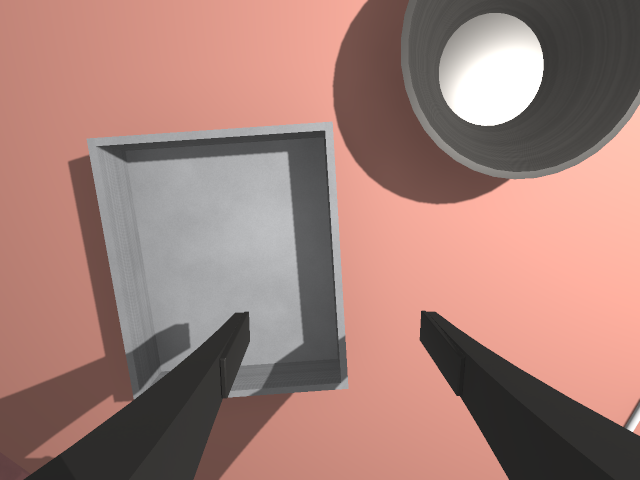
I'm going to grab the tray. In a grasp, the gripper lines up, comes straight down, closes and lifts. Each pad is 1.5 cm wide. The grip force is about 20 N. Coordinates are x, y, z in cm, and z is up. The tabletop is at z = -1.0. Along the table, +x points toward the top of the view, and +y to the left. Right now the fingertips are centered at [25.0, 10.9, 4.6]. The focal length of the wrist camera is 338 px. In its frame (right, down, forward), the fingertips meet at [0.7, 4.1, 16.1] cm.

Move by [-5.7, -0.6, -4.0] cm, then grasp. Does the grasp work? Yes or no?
No

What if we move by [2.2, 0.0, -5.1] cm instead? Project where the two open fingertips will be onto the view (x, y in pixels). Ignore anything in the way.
[263, 256] and [396, 256]

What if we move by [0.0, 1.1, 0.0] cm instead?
[226, 326] and [397, 325]

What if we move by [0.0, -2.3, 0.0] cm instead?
[298, 325] and [468, 324]

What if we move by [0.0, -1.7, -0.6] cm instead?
[287, 320] and [451, 319]
